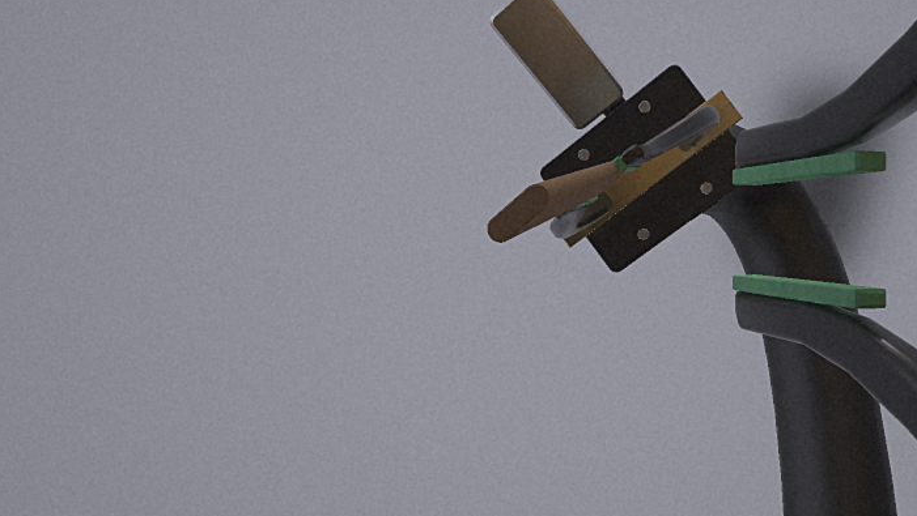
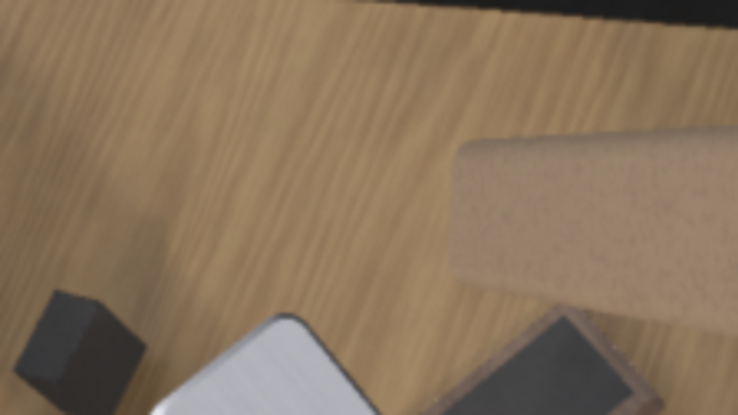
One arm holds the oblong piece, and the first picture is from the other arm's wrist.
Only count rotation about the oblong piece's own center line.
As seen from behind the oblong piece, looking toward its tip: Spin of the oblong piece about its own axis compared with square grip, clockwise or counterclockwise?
Clockwise
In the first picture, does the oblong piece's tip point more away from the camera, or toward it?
Toward
